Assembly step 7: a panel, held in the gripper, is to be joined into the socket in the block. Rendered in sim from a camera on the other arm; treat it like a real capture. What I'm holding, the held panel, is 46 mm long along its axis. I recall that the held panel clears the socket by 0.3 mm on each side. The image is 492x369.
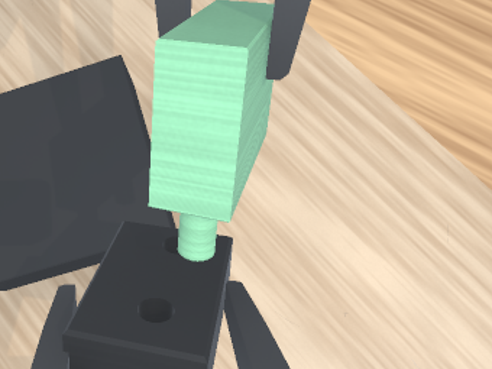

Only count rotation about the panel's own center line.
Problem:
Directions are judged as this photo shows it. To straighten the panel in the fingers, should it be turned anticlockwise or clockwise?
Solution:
Anticlockwise
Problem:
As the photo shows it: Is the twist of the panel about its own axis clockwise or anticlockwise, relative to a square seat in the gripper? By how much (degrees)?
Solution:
Clockwise, 7.2 degrees
